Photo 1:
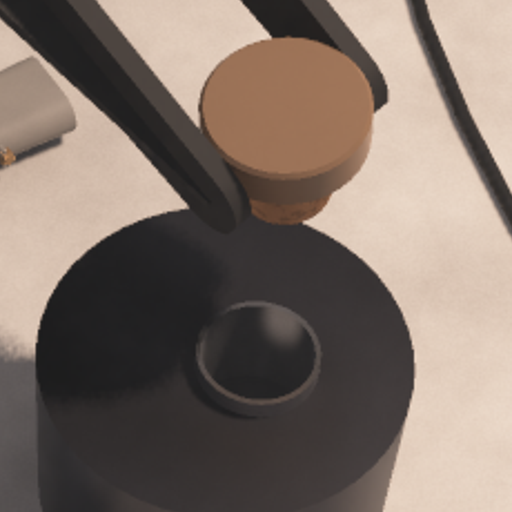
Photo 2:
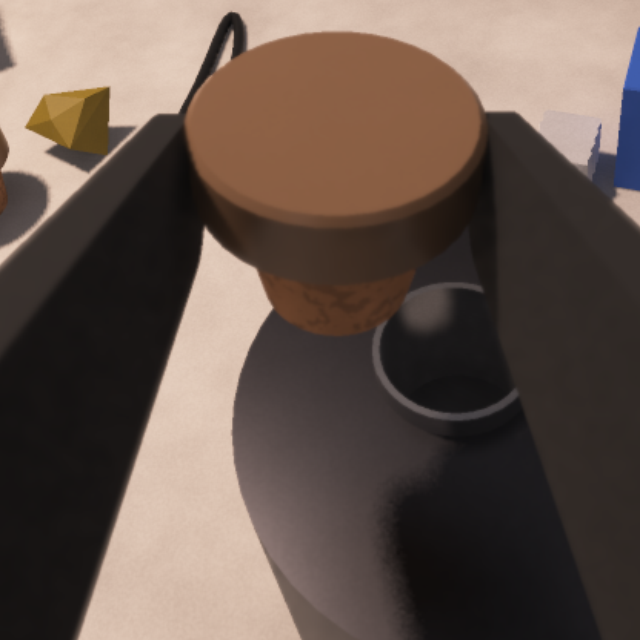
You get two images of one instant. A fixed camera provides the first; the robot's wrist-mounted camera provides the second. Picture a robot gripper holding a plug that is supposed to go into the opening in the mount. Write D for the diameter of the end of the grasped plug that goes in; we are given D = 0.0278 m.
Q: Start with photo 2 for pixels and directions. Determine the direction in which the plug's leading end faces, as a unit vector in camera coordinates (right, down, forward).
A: [0.02, 0.77, 0.64]
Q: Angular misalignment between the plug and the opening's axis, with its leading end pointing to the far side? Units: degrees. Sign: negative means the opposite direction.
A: -0.1
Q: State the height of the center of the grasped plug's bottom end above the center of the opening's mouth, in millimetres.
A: 39.0 mm
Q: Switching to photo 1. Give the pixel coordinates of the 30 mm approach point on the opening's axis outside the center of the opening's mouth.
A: [268, 279]
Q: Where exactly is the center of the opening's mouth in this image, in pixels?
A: [258, 352]
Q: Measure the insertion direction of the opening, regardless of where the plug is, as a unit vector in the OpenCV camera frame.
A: [0.00, 0.56, 0.83]
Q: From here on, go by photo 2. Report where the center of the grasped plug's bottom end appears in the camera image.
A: [336, 275]
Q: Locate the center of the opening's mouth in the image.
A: [453, 346]
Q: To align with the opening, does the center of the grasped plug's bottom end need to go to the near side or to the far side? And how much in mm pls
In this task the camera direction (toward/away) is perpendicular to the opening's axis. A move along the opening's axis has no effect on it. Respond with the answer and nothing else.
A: far side, 11.9 mm
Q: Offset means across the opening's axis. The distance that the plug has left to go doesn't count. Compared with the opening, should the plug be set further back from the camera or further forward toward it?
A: Further back
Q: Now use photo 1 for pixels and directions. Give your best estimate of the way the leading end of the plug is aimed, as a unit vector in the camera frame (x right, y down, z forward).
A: [0.09, 0.48, 0.87]
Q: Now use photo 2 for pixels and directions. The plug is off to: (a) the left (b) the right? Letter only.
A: a
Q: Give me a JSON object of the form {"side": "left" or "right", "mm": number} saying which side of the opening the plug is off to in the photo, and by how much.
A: {"side": "left", "mm": 17.8}
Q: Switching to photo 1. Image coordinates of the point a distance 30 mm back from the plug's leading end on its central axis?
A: [285, 110]
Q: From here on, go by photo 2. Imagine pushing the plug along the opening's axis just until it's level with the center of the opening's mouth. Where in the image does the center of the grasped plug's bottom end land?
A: [364, 413]
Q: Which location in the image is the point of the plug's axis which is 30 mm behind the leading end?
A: [335, 124]
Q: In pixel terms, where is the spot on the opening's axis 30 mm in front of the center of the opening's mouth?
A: [444, 241]
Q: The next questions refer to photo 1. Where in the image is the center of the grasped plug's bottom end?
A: [285, 185]
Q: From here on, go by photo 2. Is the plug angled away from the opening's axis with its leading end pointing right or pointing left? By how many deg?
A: left, 7.4°
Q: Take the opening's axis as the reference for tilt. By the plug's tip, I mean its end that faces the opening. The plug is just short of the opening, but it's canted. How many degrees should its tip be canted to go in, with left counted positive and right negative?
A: -7.4°
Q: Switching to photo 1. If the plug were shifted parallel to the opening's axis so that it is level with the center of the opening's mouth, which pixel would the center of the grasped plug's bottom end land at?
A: [271, 283]
